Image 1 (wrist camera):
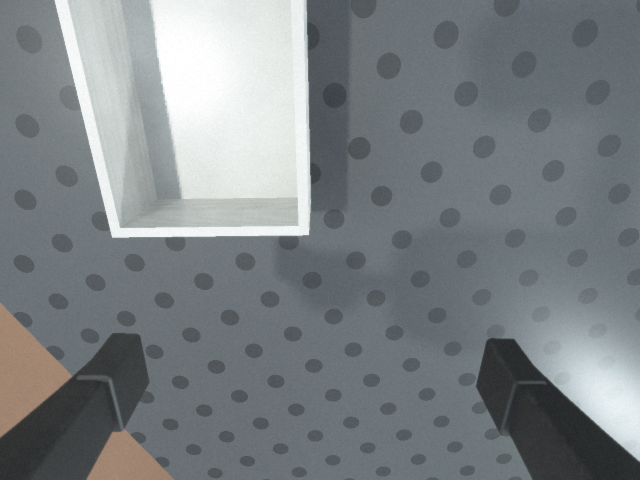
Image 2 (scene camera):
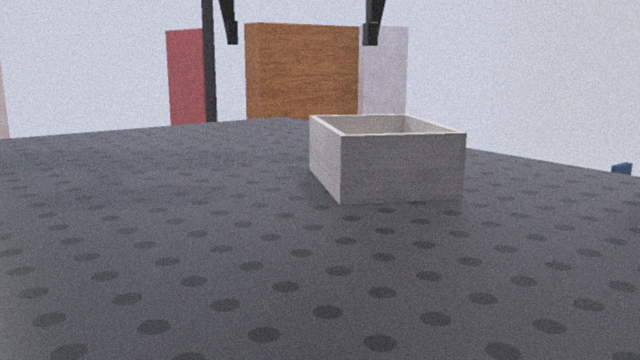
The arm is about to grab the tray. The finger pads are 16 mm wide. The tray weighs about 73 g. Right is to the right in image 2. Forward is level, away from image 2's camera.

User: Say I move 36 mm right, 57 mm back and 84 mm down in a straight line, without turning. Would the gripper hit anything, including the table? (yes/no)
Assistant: yes
